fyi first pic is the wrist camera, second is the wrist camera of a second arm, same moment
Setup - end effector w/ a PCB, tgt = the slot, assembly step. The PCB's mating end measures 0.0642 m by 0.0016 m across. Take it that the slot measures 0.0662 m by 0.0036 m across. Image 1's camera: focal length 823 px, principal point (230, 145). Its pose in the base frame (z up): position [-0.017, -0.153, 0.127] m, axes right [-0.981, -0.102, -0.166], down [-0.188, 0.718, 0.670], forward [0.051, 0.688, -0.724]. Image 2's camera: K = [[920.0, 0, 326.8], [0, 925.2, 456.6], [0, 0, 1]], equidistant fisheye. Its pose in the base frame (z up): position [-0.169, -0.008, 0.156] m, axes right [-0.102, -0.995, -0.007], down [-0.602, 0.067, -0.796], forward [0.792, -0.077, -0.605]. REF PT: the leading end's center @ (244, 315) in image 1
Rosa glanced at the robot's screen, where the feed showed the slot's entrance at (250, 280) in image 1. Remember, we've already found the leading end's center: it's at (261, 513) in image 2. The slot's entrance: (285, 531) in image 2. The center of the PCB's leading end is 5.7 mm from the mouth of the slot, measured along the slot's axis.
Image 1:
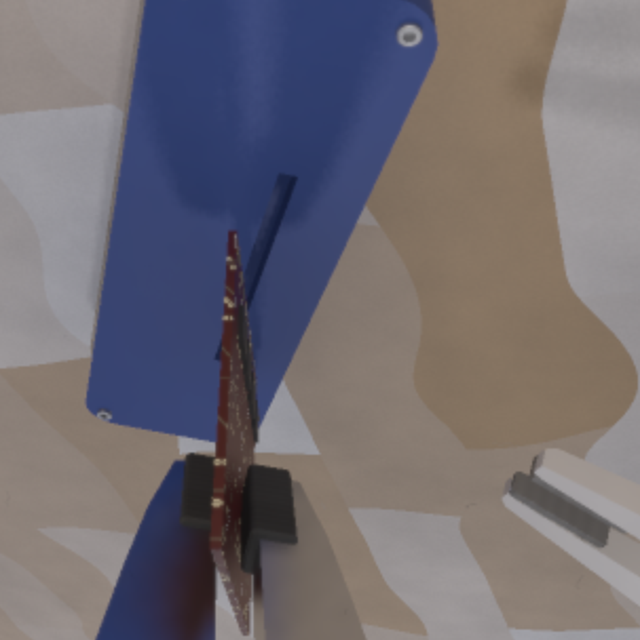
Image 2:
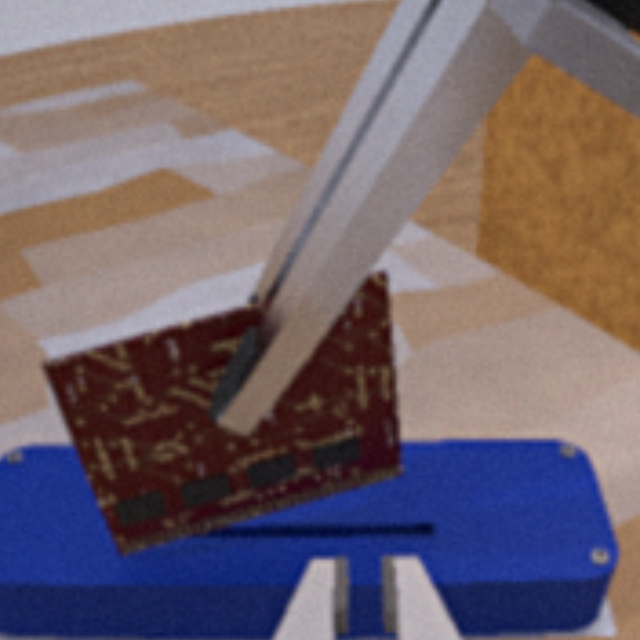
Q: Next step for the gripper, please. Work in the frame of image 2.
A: Swing the PCB's back end 6.1° right and 3.6° farther from the camera, pivoting on its leading end. Turn it 15.3° clockwise, as seen from its back end. Move the PCB 5 mm right. Then slide it straight in.
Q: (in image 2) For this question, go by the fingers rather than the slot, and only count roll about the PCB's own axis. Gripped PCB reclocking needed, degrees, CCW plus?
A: -14.4°
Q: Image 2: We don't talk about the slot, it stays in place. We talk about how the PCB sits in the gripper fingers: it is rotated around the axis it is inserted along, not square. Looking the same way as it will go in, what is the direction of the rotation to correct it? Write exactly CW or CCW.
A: CW
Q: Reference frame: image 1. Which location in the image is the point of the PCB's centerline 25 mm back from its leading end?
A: (239, 433)
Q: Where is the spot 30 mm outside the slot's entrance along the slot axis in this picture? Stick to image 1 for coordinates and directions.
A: (237, 411)
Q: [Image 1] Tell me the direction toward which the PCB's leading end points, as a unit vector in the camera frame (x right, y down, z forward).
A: [0.05, -0.77, 0.64]
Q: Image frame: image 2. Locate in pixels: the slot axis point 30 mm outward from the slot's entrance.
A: (279, 425)
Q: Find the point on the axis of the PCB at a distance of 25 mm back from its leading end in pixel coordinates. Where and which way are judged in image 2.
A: (241, 430)
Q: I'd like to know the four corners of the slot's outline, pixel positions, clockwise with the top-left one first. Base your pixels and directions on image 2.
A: (139, 526), (434, 523), (435, 535), (136, 537)
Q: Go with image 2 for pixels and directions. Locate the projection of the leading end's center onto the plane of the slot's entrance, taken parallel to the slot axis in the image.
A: (263, 532)
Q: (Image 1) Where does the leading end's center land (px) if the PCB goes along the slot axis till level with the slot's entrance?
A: (246, 293)
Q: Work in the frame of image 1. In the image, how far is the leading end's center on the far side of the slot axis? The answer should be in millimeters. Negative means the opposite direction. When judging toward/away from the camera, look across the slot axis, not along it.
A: 5
